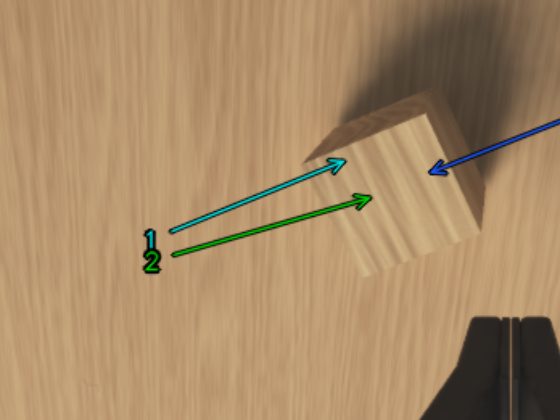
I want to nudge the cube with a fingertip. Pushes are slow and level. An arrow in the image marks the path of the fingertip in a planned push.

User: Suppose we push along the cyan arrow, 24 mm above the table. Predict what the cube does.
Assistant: It slides, and turns clockwise by about 25° (seen from above).
